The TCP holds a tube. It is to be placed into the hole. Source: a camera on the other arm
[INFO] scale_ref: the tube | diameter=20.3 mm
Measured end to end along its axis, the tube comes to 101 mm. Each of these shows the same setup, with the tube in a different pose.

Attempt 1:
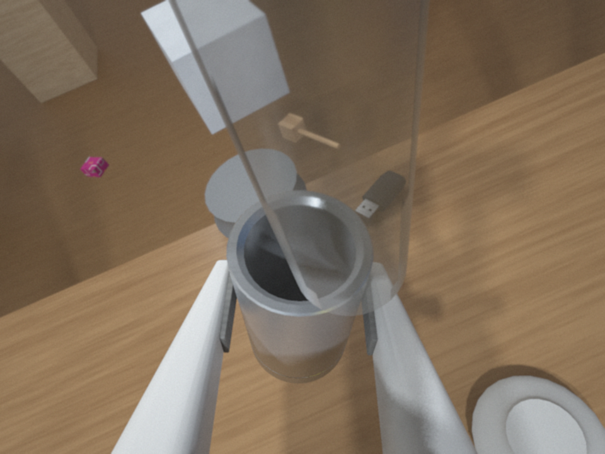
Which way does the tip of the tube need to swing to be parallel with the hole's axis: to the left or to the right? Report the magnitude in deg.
left, 11°
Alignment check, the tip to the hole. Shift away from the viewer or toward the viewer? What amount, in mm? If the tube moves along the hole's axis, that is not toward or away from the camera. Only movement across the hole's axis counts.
away, 7 mm
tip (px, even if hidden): (349, 264)
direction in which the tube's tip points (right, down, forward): [0.18, 0.54, 0.82]

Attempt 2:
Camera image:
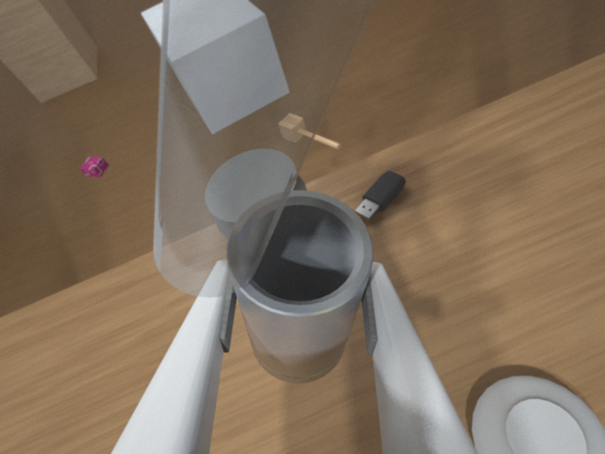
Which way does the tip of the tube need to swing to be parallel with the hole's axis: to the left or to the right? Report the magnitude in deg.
right, 17°
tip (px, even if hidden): (208, 253)
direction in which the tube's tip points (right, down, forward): [-0.31, 0.58, 0.75]

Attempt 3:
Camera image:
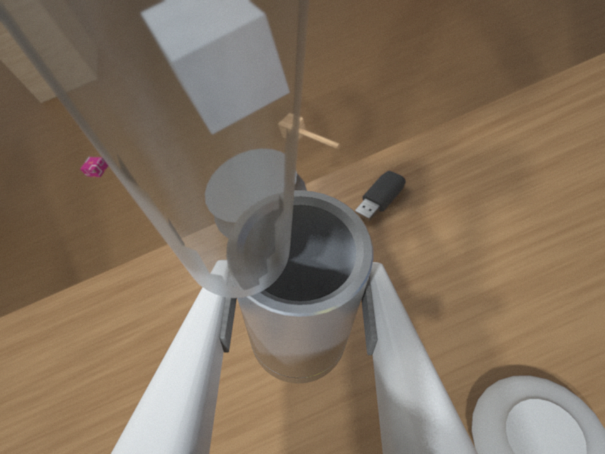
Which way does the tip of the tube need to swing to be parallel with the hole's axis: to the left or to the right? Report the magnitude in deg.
right, 1°
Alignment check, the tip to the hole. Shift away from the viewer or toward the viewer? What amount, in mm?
away, 2 mm
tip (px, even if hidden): (238, 247)
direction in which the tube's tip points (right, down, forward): [-0.06, 0.39, 0.92]

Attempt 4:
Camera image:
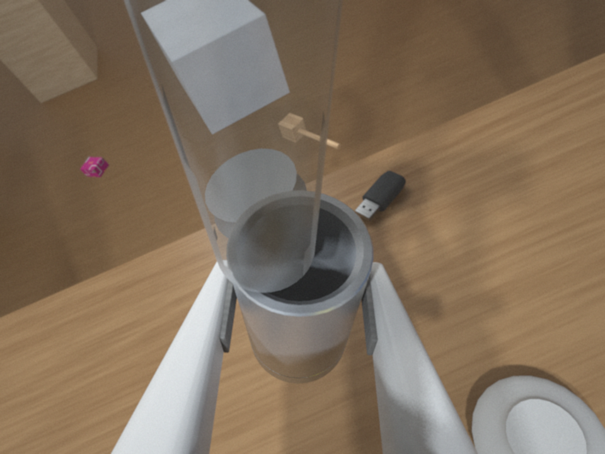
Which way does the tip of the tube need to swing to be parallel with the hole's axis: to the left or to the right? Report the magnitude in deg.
0°
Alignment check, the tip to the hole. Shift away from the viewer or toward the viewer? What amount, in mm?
away, 1 mm
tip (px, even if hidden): (265, 248)
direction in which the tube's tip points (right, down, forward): [-0.03, 0.53, 0.85]

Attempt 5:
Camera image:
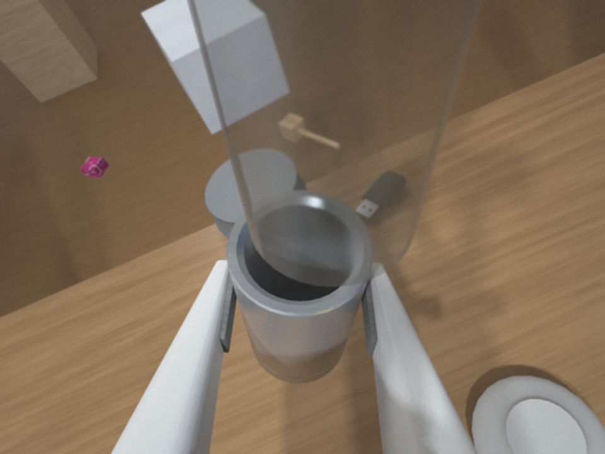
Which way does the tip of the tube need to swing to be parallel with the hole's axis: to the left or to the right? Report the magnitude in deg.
left, 4°
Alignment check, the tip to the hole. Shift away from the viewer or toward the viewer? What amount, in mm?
away, 15 mm
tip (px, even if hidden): (331, 218)
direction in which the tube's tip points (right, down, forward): [0.06, 0.61, 0.79]

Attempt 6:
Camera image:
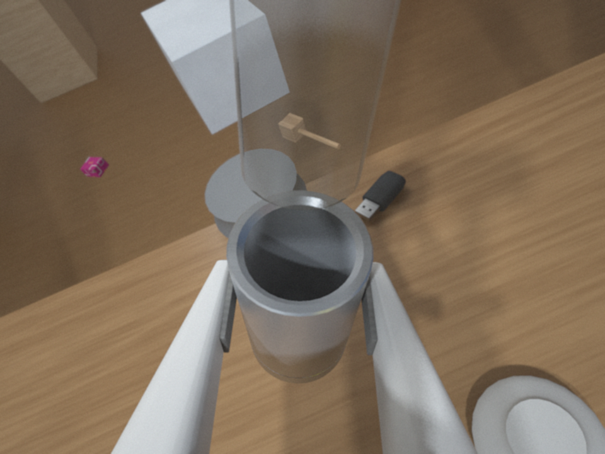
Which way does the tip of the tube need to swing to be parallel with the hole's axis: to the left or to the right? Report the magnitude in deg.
right, 3°
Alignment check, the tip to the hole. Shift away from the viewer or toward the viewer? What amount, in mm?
toward, 3 mm
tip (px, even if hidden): (300, 171)
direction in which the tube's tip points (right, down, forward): [-0.06, 0.67, 0.74]

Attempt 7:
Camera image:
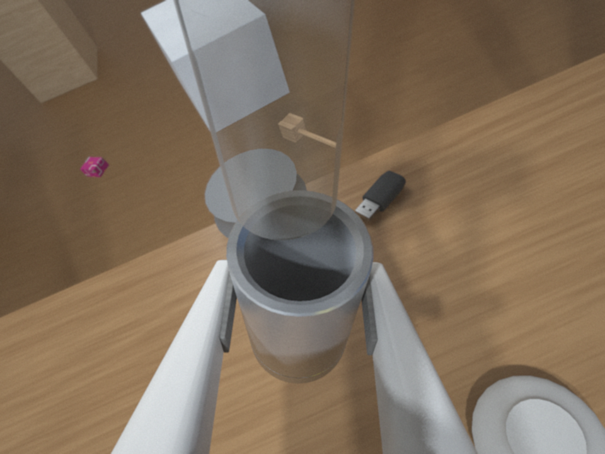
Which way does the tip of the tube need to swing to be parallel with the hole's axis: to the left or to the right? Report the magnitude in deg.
left, 2°
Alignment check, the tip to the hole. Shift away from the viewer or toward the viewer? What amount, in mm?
toward, 4 mm
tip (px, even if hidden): (284, 198)
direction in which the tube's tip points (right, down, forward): [0.02, 0.56, 0.83]
